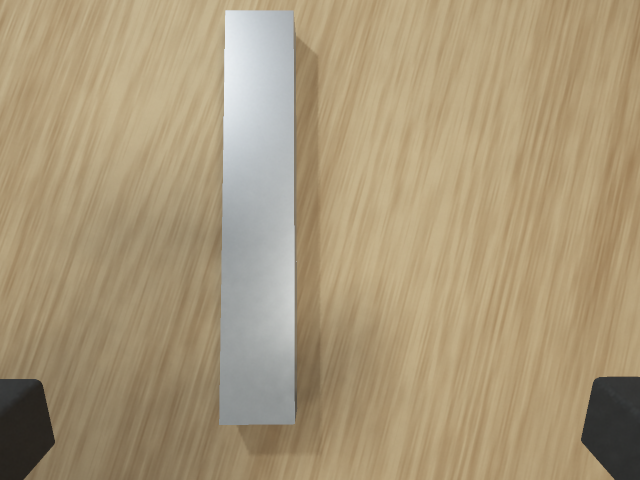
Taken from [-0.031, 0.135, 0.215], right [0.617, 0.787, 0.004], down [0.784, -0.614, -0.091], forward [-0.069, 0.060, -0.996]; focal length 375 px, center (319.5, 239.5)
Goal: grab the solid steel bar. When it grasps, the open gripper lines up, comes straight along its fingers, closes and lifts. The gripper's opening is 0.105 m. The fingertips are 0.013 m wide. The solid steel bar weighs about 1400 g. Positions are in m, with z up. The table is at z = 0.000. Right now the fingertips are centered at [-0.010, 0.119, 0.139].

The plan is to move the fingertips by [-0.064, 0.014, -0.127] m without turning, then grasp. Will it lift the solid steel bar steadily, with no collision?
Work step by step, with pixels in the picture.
Open fingertips: [170, 216] and [362, 216]
Their height above the table: 0.012 m
Way in: clear.
The fingers overlap it by 0.012 m from their tips.
Width at the pads: 0.037 m
Once gripped, the pads press on it head-on.
Weight: about 1400 g
Center of mass: [261, 210]
The pads can hold that.
Answer: Yes.
